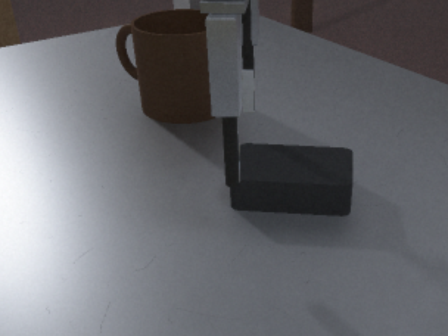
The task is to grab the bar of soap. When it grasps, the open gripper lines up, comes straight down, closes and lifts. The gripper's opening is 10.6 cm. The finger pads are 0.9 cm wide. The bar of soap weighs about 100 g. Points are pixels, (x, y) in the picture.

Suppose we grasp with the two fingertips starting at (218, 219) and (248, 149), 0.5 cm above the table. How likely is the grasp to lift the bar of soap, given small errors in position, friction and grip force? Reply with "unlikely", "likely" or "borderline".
borderline
